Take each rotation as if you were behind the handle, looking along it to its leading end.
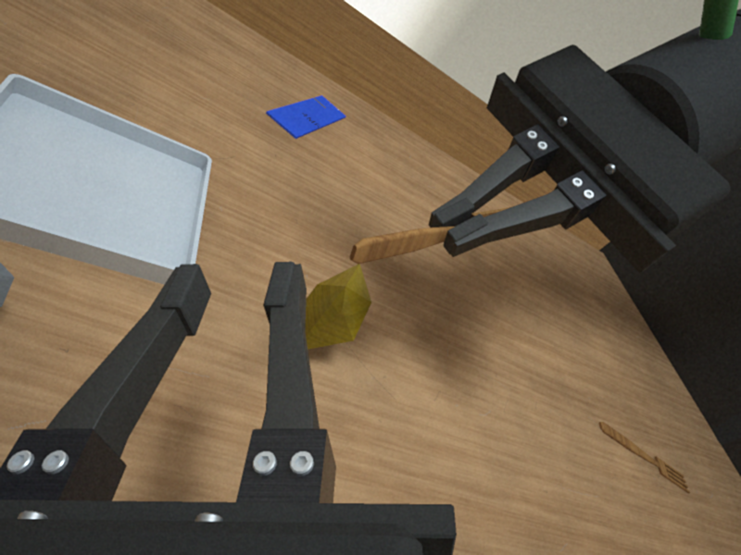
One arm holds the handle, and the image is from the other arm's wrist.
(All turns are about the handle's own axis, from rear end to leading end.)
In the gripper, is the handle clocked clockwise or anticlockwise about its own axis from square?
Clockwise
